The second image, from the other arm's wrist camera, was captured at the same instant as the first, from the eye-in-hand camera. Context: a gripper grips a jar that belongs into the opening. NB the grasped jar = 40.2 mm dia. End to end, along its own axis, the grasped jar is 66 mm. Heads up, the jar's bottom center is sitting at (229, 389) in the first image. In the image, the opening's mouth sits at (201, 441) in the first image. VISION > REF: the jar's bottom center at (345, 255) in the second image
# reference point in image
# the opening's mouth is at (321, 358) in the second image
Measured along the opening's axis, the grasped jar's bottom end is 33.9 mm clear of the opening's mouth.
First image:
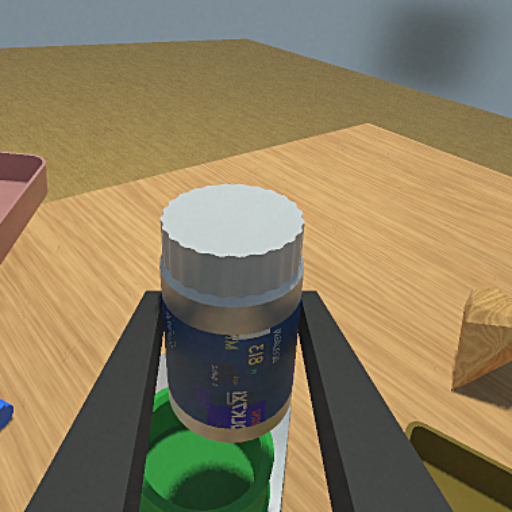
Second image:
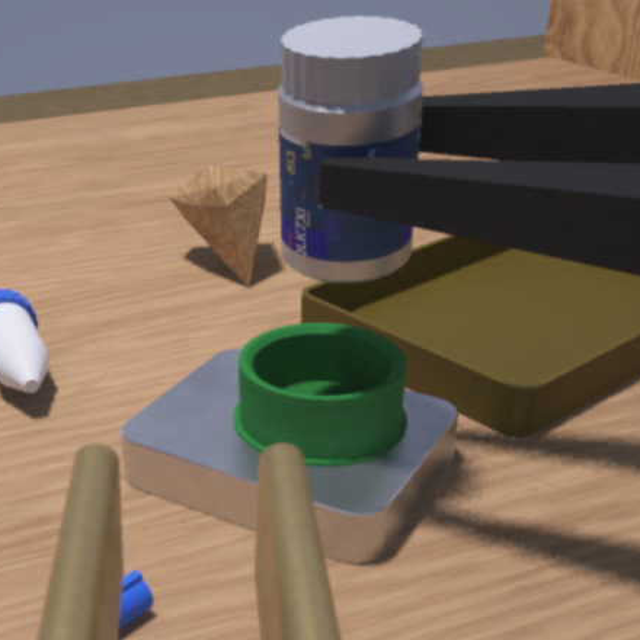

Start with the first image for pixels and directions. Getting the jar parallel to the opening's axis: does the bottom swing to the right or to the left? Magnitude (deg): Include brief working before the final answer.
Bottom at (229, 389)
50 mm back along its center line: (231, 265)
If it were straight, that would be at (251, 266)
The difference has a component of 19.6 px to the left
At about 3.55 px/mm, that's 19.6 / 3.55 = 5.5 mm
Its upper end leans asin(5.5 / 50) = 6° that way, so its bottom points to the right
=> Left, 6 degrees
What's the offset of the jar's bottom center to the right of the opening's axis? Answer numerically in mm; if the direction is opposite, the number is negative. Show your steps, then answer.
Bottom at (229, 389), opening at (201, 441)
Gap along the axis ≈ 33.9 mm
Pushed straight in, it lands at (218, 454)
Its miss has a component of 19.5 px to the right
Scale that way ≈ 2.74 px/mm
Offset = 19.5 / 2.74 = 7.1 mm
=> 7.1
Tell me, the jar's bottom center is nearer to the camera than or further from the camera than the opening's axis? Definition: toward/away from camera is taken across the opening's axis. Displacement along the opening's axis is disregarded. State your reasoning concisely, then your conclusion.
The first image: bottom at (229, 389), opening at (201, 441)
The second image: bottom at (345, 255), opening at (321, 358)
Let g be the gap along the axis, d the offset away from the first image's camera, and s the offset to the right in the first image
s ≈ 7.1 mm
In the first image it looks 16.1 mm out along the axis: 0.57 g + 0.82 d - 0.03 s = 16.1
In the second image it looks 32.6 mm out along the axis: 0.89 g + 0.16 d + 0.43 s = 32.6
Solving: g = 33.9 mm, d = -3.6 mm
=> Nearer
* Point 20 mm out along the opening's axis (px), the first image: (206, 404)
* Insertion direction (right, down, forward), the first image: [-0.11, 0.89, 0.45]
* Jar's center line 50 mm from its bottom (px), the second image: (349, 95)
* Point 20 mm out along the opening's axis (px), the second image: (324, 302)
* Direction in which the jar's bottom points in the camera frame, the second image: [0.08, 0.79, 0.61]
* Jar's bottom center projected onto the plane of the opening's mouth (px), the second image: (340, 351)
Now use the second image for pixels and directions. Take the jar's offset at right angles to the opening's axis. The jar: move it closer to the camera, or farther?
Closer
